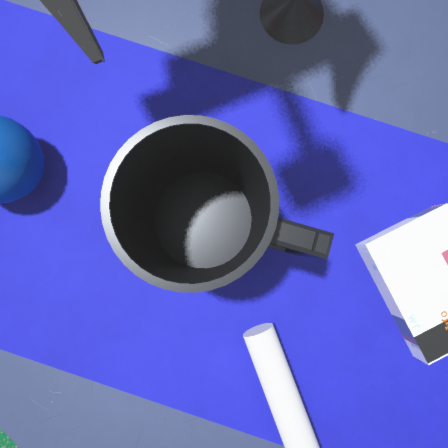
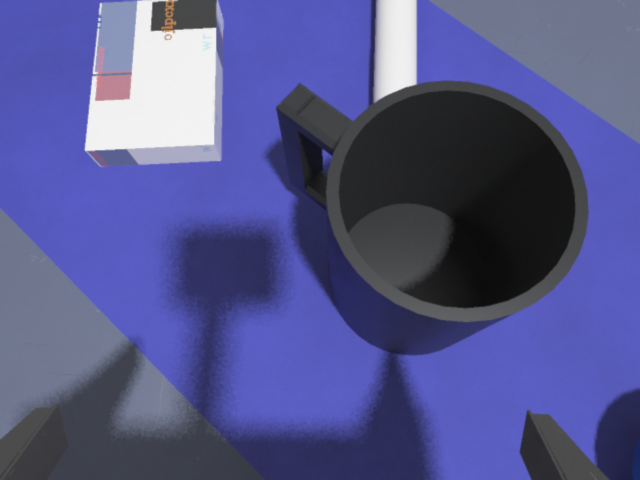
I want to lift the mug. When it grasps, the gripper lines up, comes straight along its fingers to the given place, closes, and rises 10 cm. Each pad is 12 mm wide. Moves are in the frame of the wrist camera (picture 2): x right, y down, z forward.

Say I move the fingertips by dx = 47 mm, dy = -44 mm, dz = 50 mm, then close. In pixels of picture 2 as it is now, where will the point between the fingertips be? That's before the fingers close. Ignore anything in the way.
(446, 233)

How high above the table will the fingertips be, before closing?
71 mm

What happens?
It's held firmly, and lifts cleanly.

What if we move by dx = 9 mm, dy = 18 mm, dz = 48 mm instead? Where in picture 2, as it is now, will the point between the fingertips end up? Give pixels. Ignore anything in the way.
(329, 428)

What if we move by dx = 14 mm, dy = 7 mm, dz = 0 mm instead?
(356, 458)

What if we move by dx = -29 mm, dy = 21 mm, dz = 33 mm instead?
(195, 457)

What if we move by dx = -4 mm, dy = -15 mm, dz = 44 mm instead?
(286, 326)

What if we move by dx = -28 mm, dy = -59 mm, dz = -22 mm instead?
(128, 142)

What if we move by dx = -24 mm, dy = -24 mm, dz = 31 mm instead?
(212, 302)
